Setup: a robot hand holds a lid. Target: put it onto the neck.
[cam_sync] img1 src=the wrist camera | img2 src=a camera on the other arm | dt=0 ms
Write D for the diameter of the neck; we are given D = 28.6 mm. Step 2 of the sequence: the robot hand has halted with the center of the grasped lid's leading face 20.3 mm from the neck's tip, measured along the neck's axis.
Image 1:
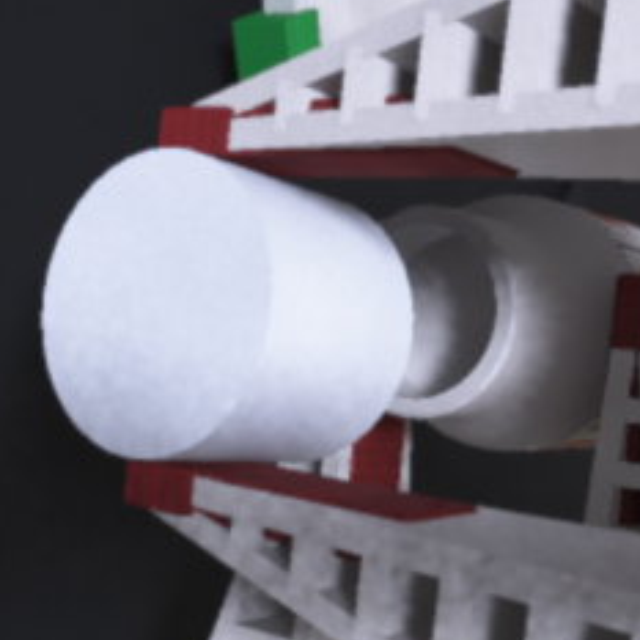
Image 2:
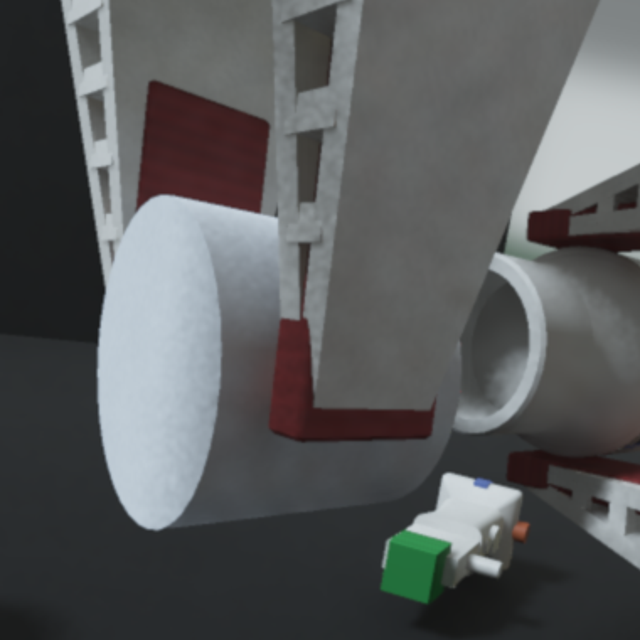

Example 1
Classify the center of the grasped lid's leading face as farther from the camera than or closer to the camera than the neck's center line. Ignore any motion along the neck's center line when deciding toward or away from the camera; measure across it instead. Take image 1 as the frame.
farther
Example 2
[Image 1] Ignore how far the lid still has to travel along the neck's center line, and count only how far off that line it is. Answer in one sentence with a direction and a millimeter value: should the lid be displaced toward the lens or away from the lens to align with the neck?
It should be displaced 4 mm toward the lens.
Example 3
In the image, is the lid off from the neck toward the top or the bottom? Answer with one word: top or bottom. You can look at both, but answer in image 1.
bottom
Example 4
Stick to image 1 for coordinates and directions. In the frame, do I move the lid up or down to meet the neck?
up
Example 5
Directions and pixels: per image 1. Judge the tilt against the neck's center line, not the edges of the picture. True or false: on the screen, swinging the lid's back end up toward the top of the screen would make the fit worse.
True
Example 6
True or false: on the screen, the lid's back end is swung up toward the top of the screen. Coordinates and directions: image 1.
True
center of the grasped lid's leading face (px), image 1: [295, 330]
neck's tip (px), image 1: [415, 311]
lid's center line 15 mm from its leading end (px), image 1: [218, 316]
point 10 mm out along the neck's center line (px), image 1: [374, 306]
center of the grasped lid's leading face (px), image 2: [377, 372]
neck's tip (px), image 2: [472, 343]
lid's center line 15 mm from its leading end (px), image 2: [265, 367]
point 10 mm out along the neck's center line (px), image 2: [422, 339]
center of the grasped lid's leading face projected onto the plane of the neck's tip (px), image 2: [487, 376]
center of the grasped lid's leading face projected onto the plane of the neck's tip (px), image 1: [383, 338]
